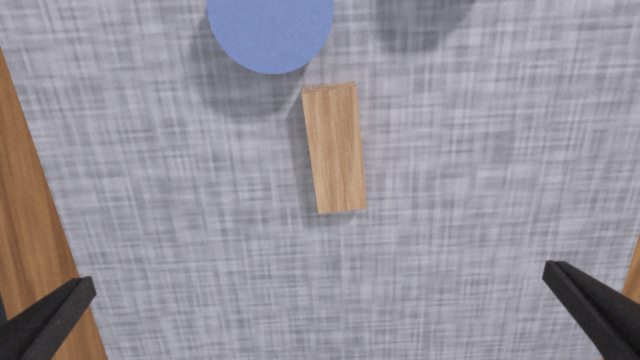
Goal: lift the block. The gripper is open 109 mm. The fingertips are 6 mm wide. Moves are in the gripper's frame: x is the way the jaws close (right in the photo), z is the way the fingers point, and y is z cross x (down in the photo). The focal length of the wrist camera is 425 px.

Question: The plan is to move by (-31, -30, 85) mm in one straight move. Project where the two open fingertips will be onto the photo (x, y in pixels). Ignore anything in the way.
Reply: (96, 89) and (371, 81)

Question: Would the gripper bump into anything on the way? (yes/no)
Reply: no
